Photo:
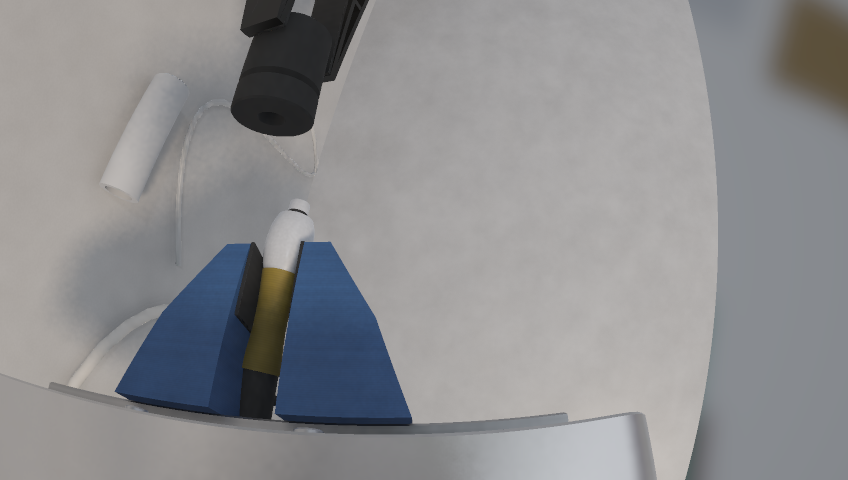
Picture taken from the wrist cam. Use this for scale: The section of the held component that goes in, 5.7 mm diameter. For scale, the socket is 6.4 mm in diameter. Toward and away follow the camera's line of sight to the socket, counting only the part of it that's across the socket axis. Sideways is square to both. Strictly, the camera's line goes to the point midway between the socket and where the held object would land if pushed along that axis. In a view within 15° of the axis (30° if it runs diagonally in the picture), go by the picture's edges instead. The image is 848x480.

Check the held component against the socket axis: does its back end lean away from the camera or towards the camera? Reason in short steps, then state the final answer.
If it were straight, the held component would be seen about 75° from end-on
It's seen about 65° from end-on
Its back end leans 75 - 65 = 10° towards the camera, so its tip points away from the camera
So: towards
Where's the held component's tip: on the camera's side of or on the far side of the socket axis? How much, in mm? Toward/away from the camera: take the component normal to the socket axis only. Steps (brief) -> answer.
Tip at (300,203), socket at (271,118)
Gap along the axis ≈ 9.8 mm
Pushed straight in, it lands at (306,170)
Its miss has a component of 44.0 px away from the camera
Scale that way ≈ 1.51 px/mm
Offset = 44.0 / 1.51 = 29.1 mm
So: far side, 29.1 mm
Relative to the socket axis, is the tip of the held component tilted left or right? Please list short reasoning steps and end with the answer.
Tip at (300,203)
50 mm back along its center line: (258,385)
If it were straight, that would be at (280,385)
The difference has a component of 23.2 px left
At about 3.86 px/mm, that's 23.2 / 3.86 = 6.0 mm
Its back end leans asin(6.0 / 50) = 7° that way, so its tip points right
So: right
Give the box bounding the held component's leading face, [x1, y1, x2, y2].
[290, 198, 310, 208]
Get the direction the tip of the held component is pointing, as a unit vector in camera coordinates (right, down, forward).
[0.12, -0.91, 0.41]
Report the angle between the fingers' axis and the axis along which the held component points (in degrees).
15°
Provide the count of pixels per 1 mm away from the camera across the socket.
2.0
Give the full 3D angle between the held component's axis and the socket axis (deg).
13°
